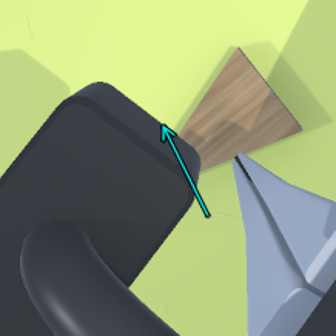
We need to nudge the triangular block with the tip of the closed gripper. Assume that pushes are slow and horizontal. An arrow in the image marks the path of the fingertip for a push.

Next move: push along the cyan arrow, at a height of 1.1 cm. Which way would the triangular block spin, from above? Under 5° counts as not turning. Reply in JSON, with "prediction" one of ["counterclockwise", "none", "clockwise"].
{"prediction": "clockwise"}

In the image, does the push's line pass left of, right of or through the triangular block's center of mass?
Left of it

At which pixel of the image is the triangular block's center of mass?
(227, 122)

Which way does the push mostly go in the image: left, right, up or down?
up
